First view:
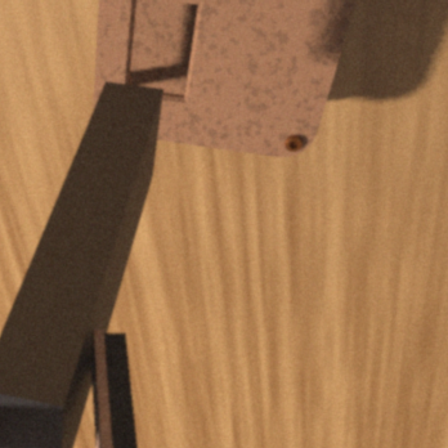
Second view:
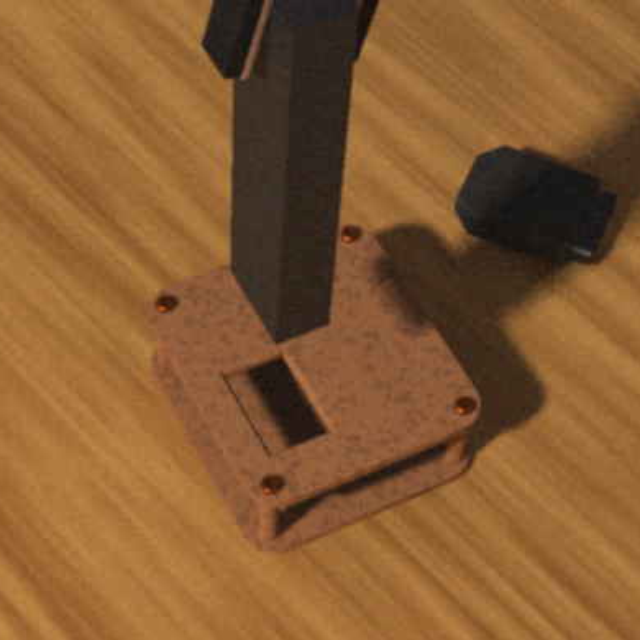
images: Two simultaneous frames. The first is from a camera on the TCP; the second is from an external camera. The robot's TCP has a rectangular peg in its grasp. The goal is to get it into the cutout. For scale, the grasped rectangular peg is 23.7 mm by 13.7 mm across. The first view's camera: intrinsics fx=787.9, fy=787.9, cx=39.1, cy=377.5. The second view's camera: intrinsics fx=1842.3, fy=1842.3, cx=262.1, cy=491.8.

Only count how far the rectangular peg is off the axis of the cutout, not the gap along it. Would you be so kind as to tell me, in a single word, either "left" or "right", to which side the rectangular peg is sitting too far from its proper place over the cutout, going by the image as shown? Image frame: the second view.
left
